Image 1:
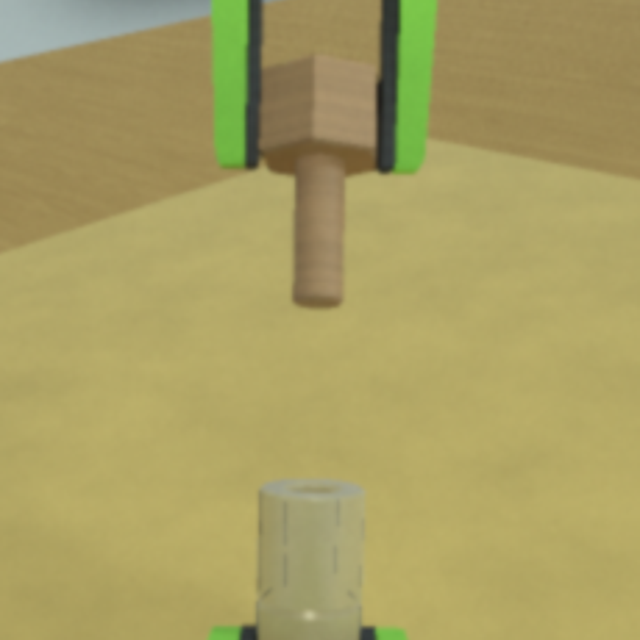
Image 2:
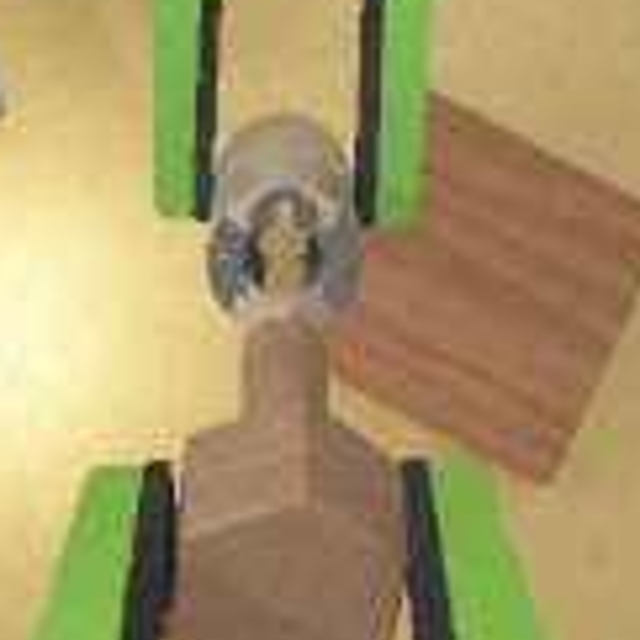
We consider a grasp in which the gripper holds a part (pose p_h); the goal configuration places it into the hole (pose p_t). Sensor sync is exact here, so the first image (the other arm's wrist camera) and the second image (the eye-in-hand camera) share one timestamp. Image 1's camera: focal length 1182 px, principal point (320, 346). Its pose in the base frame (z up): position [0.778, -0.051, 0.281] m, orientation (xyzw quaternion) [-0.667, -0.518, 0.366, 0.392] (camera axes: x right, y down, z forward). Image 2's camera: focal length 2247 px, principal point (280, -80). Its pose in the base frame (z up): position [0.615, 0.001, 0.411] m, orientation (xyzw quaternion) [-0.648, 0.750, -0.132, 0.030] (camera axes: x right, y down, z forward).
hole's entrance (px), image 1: (312, 487)
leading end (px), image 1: (318, 304)
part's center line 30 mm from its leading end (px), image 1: (320, 109)
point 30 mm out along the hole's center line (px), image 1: (318, 285)
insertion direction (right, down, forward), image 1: [-0.03, 1.00, 0.07]
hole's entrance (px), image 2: (284, 263)
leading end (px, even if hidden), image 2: (283, 350)
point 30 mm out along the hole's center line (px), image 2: (284, 360)
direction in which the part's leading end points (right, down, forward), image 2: [0.00, -0.36, 0.93]
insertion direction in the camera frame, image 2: [0.00, -0.13, 0.99]
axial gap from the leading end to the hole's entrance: 0.027 m
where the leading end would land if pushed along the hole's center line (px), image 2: (283, 263)
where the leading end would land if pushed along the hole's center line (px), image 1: (312, 487)
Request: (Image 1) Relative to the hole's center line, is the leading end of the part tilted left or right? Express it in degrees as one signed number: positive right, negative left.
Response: 1
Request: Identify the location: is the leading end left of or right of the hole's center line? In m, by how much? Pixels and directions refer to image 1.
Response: 0.000 m
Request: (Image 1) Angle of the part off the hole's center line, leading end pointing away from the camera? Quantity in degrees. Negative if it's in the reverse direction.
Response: -13
